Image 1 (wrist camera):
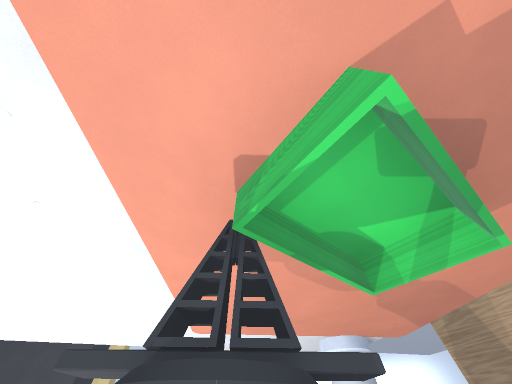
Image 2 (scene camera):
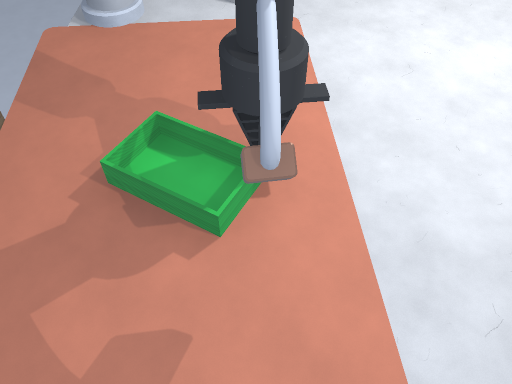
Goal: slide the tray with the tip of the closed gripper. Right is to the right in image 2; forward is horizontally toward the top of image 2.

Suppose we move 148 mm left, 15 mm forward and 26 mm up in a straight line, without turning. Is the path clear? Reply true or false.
false
